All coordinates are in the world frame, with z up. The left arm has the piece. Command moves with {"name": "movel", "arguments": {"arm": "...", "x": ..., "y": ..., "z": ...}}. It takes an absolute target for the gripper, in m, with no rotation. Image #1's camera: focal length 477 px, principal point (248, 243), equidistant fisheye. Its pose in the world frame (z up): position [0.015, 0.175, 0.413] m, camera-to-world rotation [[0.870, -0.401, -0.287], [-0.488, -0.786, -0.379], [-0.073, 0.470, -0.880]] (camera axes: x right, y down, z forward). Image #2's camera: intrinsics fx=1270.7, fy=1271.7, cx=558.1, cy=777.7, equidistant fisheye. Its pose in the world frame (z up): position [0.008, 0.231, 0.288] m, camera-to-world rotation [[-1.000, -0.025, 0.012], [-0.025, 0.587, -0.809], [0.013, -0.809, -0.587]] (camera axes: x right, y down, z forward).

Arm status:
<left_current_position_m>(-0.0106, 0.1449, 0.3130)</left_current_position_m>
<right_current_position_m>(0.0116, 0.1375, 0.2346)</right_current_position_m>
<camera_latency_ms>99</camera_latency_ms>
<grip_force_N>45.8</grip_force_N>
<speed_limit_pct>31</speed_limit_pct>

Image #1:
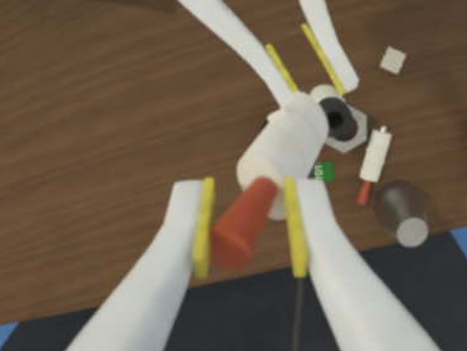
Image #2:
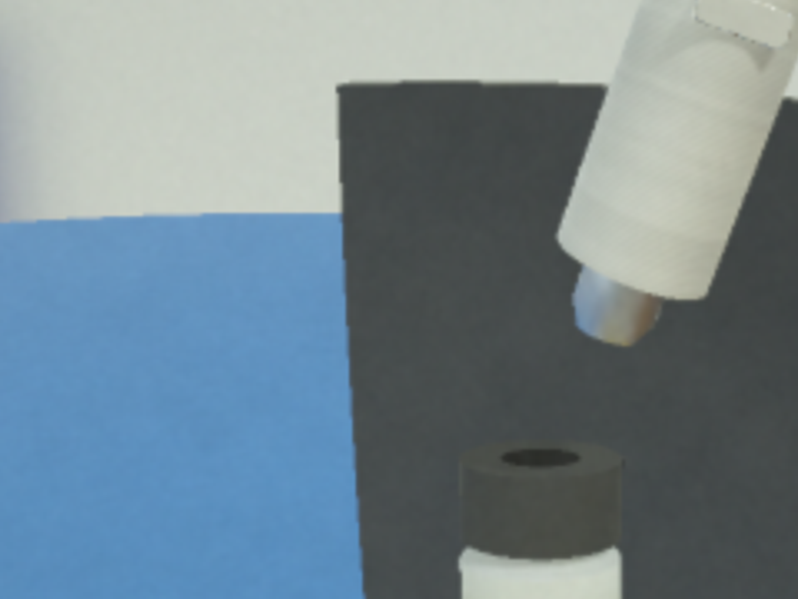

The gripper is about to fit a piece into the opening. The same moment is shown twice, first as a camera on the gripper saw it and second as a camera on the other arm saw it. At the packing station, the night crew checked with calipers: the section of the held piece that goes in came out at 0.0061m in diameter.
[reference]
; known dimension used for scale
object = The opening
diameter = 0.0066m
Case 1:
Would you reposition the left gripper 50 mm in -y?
{"name": "movel", "arguments": {"arm": "left", "x": -0.0106, "y": 0.0949, "z": 0.3130}}

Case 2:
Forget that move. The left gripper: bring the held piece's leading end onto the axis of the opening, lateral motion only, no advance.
{"name": "movel", "arguments": {"arm": "left", "x": -0.0057, "y": 0.1339, "z": 0.3114}}

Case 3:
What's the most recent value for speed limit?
31%
